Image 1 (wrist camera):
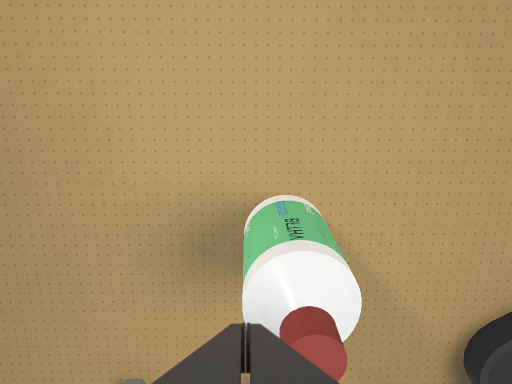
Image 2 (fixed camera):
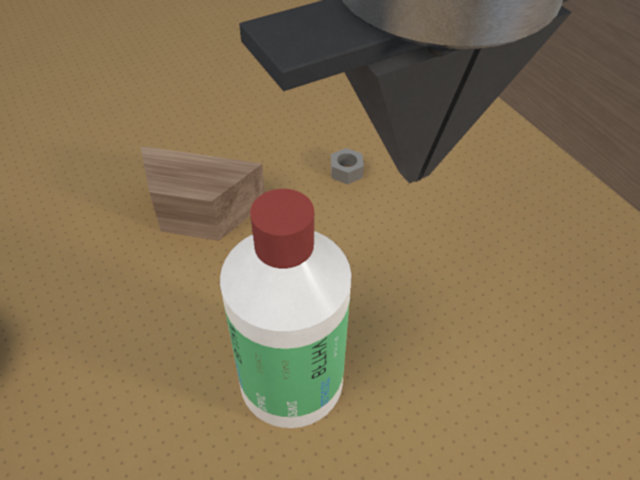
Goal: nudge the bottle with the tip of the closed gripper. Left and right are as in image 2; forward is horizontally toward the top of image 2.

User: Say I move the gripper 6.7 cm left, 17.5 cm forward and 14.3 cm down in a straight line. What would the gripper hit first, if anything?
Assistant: Nothing
